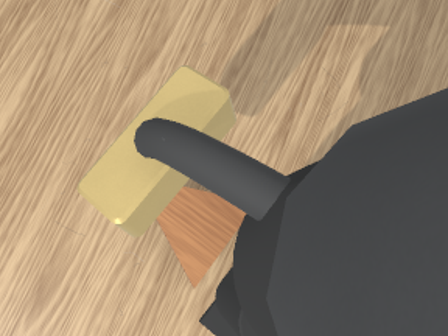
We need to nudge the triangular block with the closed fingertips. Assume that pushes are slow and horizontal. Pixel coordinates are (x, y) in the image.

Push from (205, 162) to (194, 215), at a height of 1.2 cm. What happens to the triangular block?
It slides along with almost no turn.
